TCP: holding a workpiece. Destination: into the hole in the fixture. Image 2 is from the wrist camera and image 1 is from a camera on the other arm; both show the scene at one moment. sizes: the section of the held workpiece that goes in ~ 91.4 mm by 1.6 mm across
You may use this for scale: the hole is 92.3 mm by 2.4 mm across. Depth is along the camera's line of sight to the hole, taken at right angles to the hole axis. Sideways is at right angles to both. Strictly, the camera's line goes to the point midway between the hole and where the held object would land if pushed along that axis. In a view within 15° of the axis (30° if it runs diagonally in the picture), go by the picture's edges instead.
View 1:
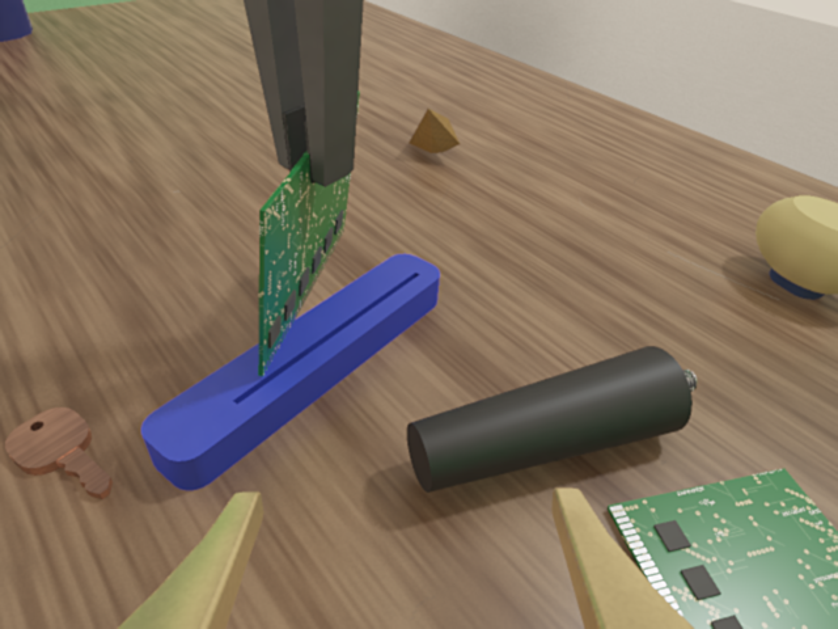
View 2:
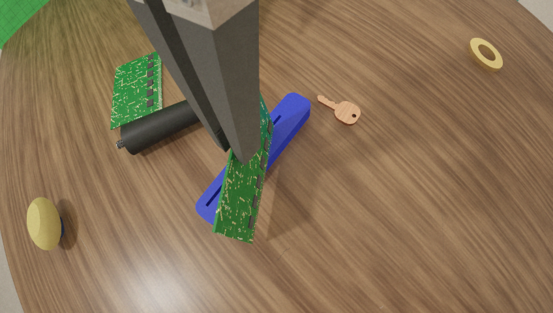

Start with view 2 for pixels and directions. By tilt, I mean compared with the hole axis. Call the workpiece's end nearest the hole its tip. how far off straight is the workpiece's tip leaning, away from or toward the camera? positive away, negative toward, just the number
-4°
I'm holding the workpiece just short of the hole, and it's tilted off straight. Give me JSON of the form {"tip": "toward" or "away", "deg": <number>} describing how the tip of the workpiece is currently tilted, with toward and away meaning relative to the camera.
{"tip": "toward", "deg": 4}
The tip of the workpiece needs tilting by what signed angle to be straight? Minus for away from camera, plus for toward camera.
-4°
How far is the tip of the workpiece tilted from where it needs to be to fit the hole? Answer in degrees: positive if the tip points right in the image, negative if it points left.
+6°
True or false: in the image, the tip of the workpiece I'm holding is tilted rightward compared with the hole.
True
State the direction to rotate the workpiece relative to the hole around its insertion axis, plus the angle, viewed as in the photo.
clockwise, 27°
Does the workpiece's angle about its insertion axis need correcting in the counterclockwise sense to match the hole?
No.
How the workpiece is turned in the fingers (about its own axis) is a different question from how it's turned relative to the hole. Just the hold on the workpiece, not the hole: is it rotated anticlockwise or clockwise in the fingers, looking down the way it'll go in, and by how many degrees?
Anticlockwise, 27°
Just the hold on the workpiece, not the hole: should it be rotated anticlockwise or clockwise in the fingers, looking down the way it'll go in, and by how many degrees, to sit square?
Clockwise, 27°
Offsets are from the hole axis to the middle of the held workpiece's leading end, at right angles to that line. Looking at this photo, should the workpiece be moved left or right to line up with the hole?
It should be moved left.
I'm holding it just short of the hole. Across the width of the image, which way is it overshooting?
To the right.
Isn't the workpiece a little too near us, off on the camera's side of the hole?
Yes
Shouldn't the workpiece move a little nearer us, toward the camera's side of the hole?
No
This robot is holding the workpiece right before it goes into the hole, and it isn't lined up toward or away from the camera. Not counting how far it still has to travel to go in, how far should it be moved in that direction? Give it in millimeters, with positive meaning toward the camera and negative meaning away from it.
-23.2 mm
